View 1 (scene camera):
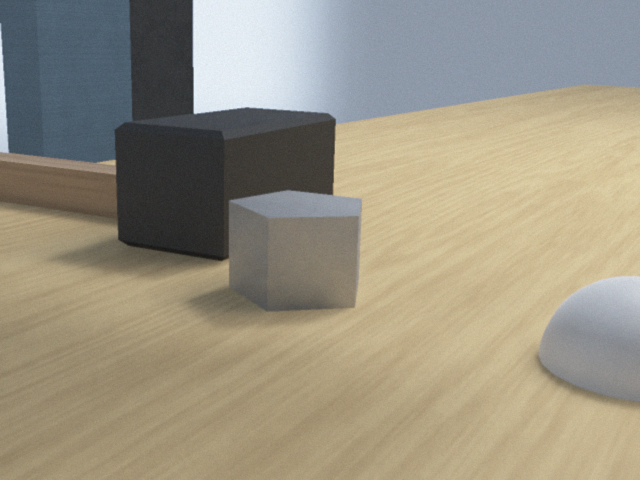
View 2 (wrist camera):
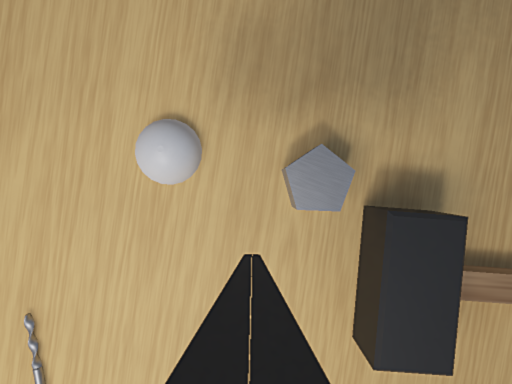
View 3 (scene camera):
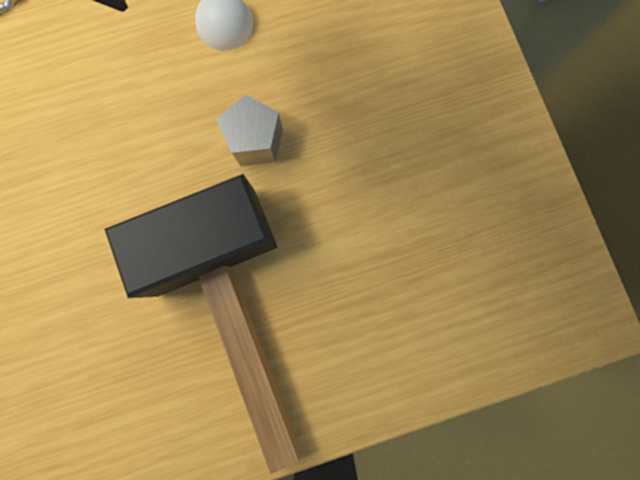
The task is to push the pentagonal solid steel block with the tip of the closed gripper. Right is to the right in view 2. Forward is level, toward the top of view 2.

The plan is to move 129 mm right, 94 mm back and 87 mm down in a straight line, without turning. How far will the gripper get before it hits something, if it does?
About 147 mm
